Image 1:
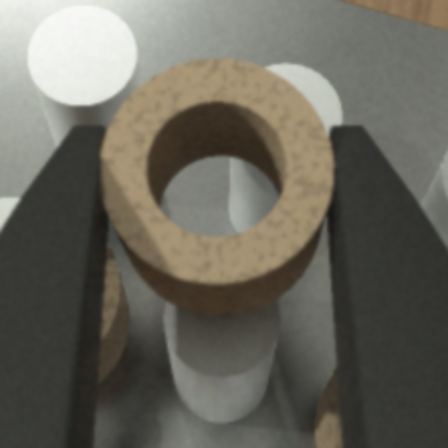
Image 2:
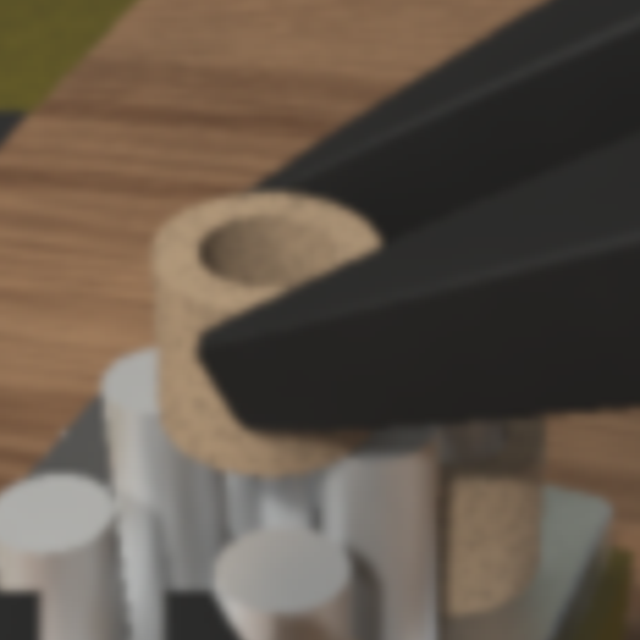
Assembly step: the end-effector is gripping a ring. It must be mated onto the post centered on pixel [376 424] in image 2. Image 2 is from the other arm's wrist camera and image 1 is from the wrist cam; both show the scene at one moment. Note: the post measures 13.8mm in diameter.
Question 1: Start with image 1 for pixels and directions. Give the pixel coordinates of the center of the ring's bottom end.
(220, 215)

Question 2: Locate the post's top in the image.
(221, 318)

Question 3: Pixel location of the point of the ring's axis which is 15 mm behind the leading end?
(217, 183)

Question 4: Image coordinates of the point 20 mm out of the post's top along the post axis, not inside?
(222, 278)

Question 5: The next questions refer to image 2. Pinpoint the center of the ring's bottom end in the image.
(267, 410)

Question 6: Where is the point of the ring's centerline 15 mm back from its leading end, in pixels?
(267, 298)

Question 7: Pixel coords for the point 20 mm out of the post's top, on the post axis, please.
(373, 270)

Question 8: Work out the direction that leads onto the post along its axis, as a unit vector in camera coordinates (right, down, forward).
[0.10, 0.75, 0.66]

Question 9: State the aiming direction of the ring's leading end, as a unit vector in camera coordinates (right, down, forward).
[0.05, 0.73, 0.68]

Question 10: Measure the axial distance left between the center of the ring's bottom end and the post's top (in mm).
1.6

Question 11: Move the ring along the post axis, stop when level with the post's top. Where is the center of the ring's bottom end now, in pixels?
(268, 422)

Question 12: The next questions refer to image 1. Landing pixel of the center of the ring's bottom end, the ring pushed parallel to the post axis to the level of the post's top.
(220, 219)

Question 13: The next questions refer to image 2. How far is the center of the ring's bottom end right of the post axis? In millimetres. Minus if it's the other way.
-12.2

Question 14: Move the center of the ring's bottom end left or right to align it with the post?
right

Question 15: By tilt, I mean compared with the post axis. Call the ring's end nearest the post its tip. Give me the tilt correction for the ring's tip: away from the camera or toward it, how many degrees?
Toward the camera, 2°

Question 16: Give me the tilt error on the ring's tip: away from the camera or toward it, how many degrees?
Away from the camera, 2°

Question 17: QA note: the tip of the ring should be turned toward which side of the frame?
Right

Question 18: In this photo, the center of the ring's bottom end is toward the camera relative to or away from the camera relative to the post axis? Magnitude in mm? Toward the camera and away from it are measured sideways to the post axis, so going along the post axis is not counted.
1.1 mm away

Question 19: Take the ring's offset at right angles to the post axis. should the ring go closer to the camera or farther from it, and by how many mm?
closer to the camera, 1.1 mm

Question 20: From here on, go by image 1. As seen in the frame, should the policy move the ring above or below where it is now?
Below

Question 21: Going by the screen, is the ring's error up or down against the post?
The error is up on the screen.
